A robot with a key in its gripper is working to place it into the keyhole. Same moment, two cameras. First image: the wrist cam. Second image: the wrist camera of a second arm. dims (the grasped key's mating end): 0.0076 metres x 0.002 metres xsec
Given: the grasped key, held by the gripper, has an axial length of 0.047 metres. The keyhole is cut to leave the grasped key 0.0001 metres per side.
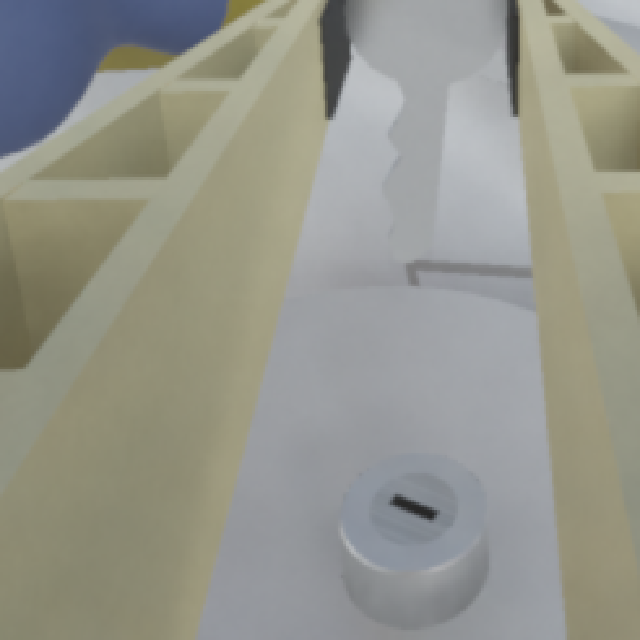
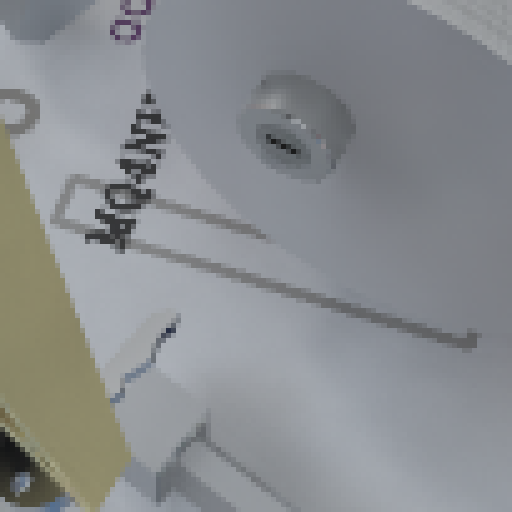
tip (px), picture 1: [403, 257]
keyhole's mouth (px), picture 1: [414, 507]
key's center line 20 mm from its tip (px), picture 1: [415, 132]
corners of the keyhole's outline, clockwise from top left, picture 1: [395, 493], [439, 511], [432, 522], [388, 504]
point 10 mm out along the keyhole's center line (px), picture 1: [411, 456]
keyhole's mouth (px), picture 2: [283, 145]
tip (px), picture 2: [174, 313]
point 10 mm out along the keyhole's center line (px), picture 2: [260, 180]
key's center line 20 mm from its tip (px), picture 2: [108, 390]
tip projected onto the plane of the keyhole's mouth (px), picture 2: [283, 145]
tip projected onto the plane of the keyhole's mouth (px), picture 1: [413, 507]
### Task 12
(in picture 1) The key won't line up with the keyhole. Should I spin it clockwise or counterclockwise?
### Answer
Spin it 27° clockwise.
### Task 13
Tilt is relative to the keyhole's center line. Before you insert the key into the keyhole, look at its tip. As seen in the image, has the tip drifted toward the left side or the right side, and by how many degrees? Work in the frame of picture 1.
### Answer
The left side, 6 degrees
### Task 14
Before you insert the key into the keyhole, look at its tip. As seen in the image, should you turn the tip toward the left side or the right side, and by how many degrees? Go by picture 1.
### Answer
The right side, 6 degrees
